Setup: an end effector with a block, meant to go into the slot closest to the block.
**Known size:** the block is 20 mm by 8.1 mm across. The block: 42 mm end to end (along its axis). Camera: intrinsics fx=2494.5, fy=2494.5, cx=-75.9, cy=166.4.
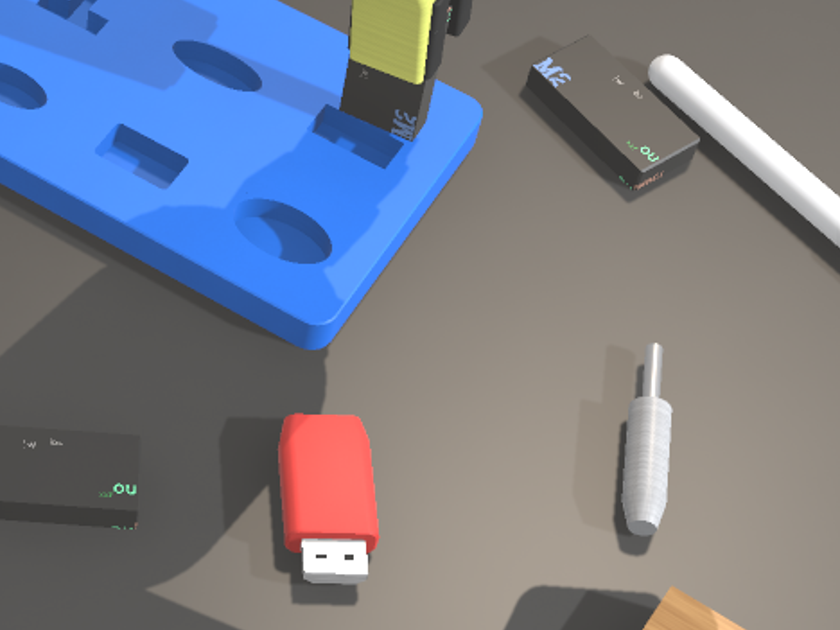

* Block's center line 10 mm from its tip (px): (387, 90)
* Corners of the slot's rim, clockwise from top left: (326, 103), (404, 143), (384, 169), (306, 129)
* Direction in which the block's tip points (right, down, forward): [0.00, 0.66, 0.76]
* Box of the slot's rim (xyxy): [306, 103, 404, 169]
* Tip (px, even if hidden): (382, 117)
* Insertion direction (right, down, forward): [-0.01, 0.63, 0.78]
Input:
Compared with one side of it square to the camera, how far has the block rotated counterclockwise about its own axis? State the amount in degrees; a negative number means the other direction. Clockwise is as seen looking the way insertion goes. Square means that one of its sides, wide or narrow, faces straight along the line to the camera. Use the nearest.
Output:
-17.1
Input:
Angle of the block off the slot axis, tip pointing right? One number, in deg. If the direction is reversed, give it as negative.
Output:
1.4
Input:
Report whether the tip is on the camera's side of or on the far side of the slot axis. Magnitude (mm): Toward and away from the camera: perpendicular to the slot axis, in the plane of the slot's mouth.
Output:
Far side, 4.9 mm
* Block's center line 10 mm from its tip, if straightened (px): (388, 91)
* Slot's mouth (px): (355, 136)
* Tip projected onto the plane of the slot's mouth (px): (379, 126)
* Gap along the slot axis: 3.5 mm
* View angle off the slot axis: 40.6 degrees
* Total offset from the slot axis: 7.3 mm
